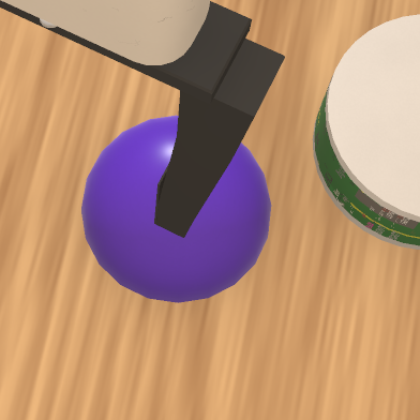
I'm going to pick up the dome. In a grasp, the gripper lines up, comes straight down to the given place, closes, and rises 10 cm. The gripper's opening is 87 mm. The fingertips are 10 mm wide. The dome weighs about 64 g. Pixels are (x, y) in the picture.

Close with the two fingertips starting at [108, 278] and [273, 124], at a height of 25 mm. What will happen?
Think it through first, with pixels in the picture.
Way in: clear.
The fingers overlap it by 12 mm from their tips.
They meet a corner or a slope.
That's too steep for friction to hold.
Answer: It slips out of the fingers as they lift.
